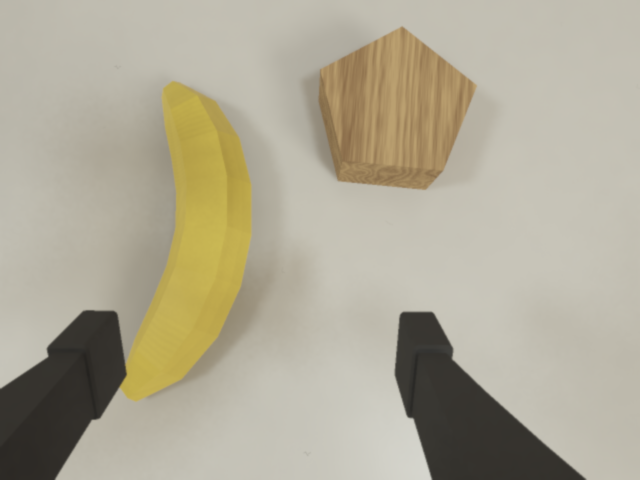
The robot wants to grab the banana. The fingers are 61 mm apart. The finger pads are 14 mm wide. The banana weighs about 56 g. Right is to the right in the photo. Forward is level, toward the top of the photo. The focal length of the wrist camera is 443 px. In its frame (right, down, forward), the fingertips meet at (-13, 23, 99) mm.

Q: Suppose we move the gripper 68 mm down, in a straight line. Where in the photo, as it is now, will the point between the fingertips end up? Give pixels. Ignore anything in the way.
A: (279, 335)

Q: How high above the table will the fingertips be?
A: 14 mm

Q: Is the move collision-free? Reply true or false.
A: false
